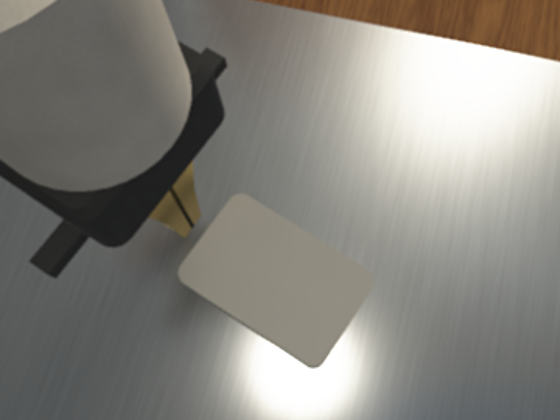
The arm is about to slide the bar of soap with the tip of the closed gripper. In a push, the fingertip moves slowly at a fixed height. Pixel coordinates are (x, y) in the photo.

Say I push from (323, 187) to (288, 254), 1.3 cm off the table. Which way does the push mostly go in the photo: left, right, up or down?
down

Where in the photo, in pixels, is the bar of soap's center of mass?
(277, 282)

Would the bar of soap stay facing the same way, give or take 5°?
Yes
